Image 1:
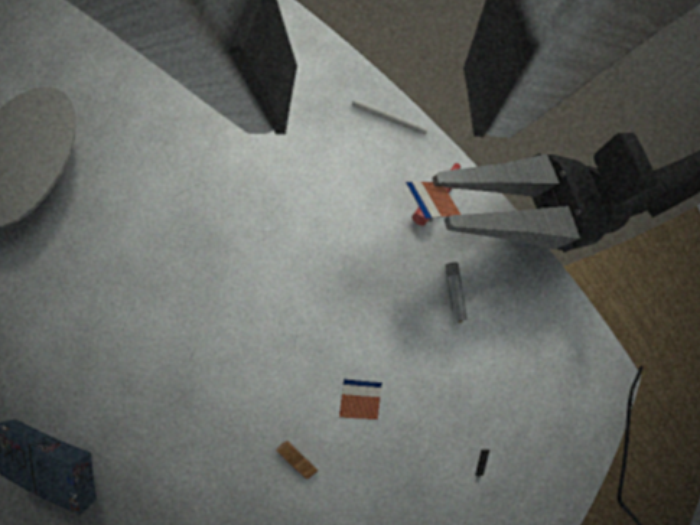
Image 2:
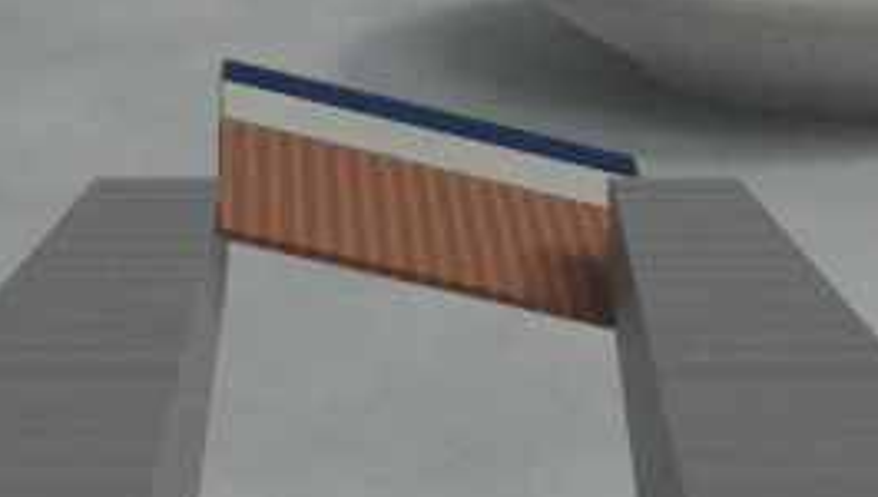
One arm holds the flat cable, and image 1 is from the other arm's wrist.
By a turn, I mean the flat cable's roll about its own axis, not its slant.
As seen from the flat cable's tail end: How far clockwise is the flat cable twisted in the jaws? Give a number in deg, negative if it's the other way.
+15
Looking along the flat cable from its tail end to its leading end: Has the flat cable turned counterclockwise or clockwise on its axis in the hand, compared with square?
Clockwise
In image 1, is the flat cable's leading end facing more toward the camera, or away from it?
Toward
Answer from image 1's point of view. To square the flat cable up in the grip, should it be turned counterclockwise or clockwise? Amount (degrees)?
Clockwise, 15°
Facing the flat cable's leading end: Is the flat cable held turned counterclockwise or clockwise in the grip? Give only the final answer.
Counterclockwise
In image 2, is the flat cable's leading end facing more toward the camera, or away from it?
Away
